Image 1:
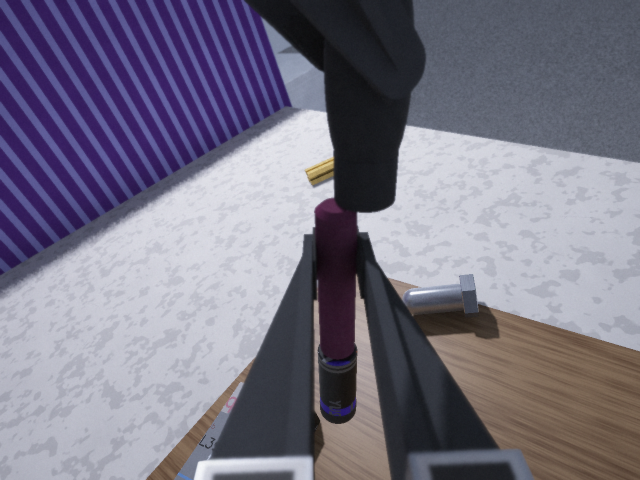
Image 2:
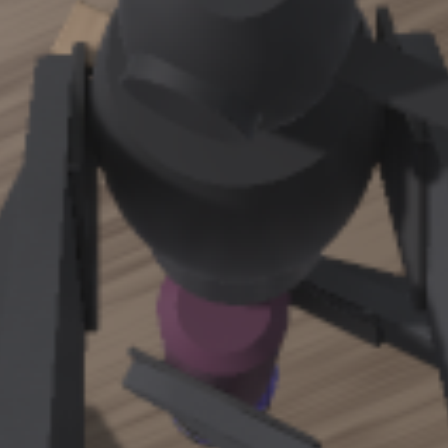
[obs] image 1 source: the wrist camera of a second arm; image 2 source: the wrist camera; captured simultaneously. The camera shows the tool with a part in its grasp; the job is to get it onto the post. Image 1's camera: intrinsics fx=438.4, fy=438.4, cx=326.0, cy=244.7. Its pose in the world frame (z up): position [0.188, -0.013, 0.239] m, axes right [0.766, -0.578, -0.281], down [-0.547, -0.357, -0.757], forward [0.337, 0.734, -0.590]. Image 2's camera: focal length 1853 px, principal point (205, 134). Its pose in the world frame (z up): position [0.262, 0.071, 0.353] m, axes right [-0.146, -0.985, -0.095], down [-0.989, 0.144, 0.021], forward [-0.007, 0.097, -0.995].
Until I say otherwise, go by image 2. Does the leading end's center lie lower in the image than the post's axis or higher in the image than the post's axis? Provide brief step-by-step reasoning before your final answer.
Leading end at (236, 212), post at (223, 305)
Gap along the axis ≈ 0.3 mm
Pushed straight on, it lands at (236, 212)
Its miss has a component of 93.3 px toward the top of the picture
Scale that way ≈ 9.63 px/mm
Offset = 93.3 / 9.63 = 9.7 mm
=> higher
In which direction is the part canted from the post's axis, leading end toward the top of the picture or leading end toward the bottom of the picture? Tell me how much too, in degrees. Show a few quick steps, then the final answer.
Leading end at (236, 212)
50 mm back along its center line: (237, 86)
If it were straight, that would be at (246, 91)
The difference has a component of 4.3 px toward the top of the picture
At about 12.64 px/mm, that's 4.3 / 12.64 = 0.3 mm
Its rear end leans asin(0.3 / 50) = 0° that way
=> 0°
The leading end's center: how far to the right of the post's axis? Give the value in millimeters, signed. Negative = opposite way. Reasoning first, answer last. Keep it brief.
Leading end at (236, 212), post at (223, 305)
Gap along the axis ≈ 0.3 mm
Pushed straight on, it lands at (236, 212)
Its miss has a component of 13.5 px right
Scale that way ≈ 9.83 px/mm
Offset = 13.5 / 9.83 = 1.4 mm
=> 1.4
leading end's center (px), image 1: (364, 197)
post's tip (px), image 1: (335, 204)
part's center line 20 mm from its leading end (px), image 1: (366, 137)
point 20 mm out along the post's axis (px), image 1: (335, 144)
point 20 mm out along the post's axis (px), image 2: (225, 276)
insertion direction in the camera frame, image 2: [0.00, 0.23, 0.97]
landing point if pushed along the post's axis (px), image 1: (364, 198)
